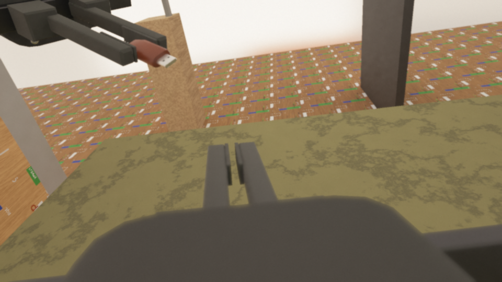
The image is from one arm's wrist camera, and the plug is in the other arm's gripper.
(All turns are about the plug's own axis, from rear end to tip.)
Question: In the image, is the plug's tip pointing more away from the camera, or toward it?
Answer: toward
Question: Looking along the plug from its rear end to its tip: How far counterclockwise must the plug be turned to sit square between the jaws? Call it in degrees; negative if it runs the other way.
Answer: 14
